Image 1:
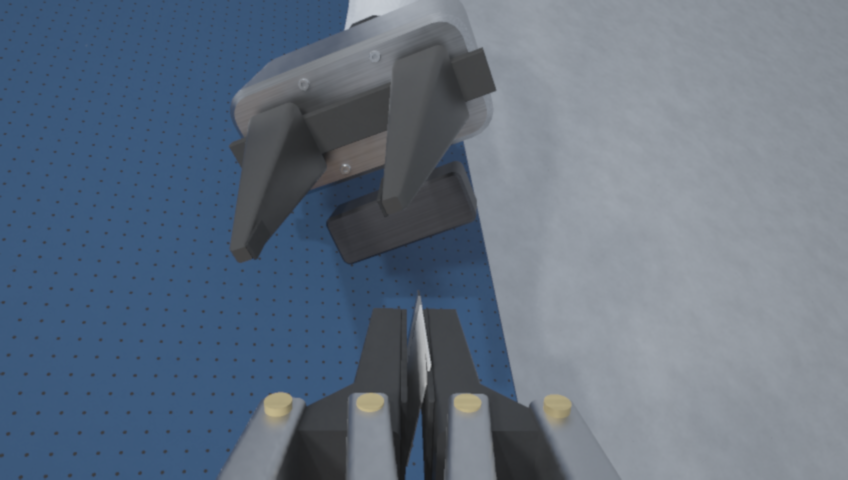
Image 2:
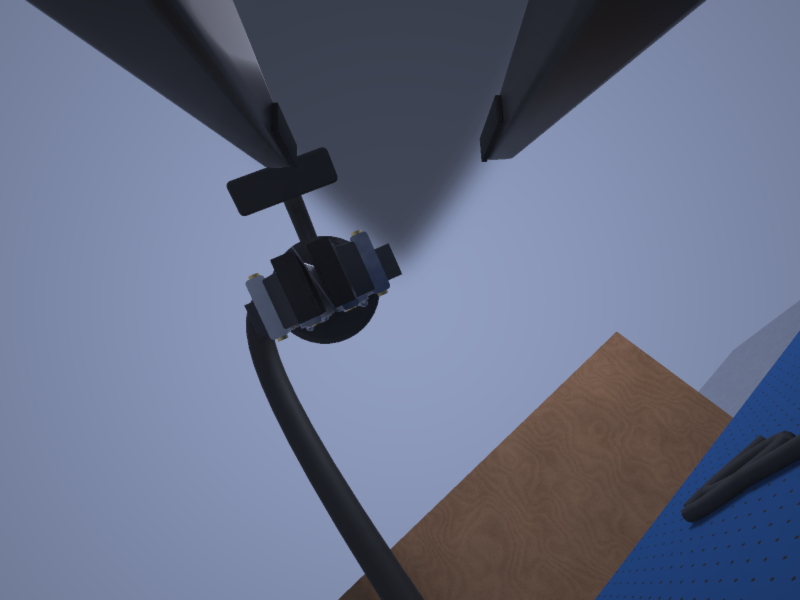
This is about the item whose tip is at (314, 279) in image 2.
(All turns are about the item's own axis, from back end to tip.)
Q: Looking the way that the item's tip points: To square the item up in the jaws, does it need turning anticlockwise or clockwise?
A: anticlockwise
